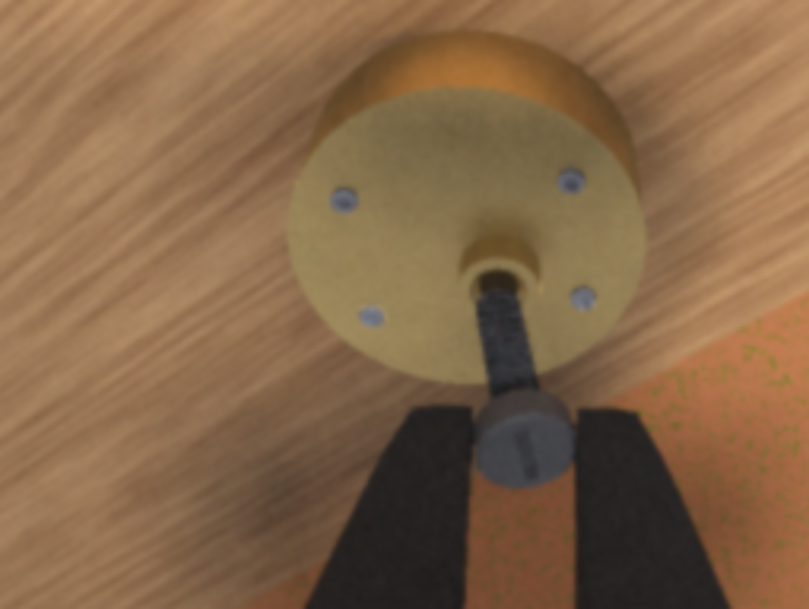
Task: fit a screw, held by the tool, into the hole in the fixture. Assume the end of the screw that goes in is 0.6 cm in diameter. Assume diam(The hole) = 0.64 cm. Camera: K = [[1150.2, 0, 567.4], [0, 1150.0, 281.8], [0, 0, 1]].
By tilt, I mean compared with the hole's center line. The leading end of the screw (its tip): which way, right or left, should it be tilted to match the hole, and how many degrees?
Right, 8.9°
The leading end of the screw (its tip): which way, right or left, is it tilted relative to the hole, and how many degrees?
Left, 8.9°
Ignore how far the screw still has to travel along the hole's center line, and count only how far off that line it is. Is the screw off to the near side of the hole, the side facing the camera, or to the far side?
near
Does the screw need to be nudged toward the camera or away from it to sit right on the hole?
Away from it
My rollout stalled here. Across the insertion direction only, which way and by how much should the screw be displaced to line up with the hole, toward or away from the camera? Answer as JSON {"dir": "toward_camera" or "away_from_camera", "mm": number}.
{"dir": "away_from_camera", "mm": 18.5}
